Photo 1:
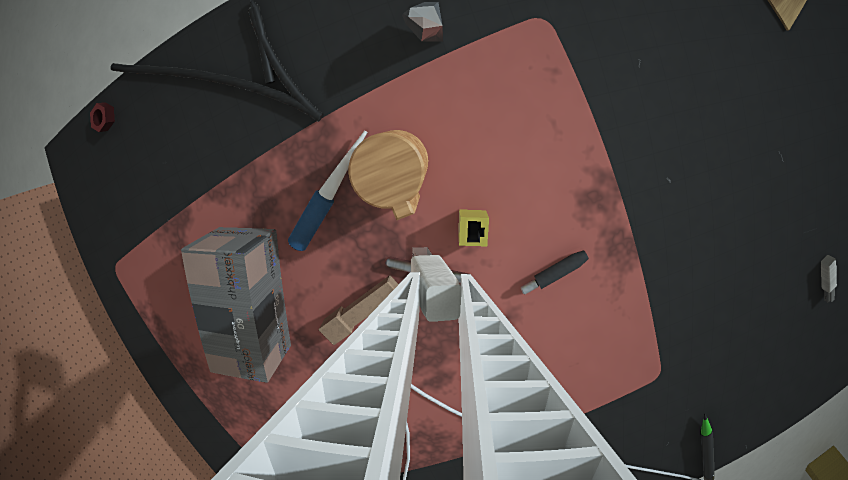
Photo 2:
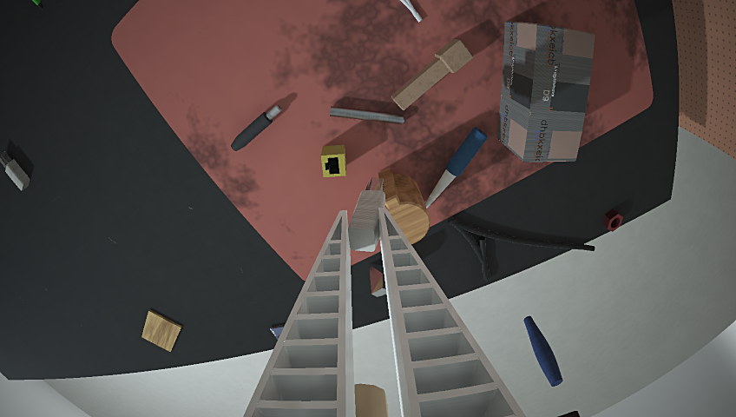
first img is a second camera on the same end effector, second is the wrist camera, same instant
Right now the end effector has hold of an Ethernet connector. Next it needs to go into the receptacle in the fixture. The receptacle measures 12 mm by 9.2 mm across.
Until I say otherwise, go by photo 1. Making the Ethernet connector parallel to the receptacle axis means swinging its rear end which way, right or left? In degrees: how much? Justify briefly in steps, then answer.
Tip at (419, 259)
30 mm back along its center line: (433, 284)
If it were straight, that would be at (414, 288)
The difference has a component of 18.9 px right
At about 2.67 px/mm, that's 18.9 / 2.67 = 7.1 mm
Its rear end leans asin(7.1 / 30) = 14° that way, so its tip points left
Answer: left, 14 deg
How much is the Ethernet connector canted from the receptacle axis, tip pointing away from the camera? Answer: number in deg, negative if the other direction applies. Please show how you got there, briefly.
Tip at (419, 259)
30 mm back along its center line: (433, 284)
If it were straight, that would be at (414, 288)
The difference has a component of 2.3 px closer to the camera
At about 2.42 px/mm, that's 2.3 / 2.42 = 1.0 mm
Its rear end leans asin(1.0 / 30) = 2° that way, so its tip points farther from the camera
Answer: 2
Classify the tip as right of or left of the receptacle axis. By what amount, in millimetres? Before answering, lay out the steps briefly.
Tip at (419, 259), receptacle at (474, 231)
Gap along the axis ≈ 38.3 mm
Pushed straight in, it lands at (424, 234)
Its miss has a component of 50.0 px left
Scale that way ≈ 1.86 px/mm
Offset = 50.0 / 1.86 = 26.9 mm
Answer: left, 26.9 mm
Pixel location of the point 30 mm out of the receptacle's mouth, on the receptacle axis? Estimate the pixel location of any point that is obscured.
(478, 250)
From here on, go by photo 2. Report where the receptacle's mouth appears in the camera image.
(333, 165)
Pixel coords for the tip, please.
(378, 186)
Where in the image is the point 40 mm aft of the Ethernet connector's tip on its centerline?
(364, 230)
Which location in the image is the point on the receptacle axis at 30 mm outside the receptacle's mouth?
(331, 186)
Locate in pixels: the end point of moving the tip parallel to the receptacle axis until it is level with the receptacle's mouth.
(373, 159)
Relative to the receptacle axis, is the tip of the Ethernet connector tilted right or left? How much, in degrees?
right, 13 deg
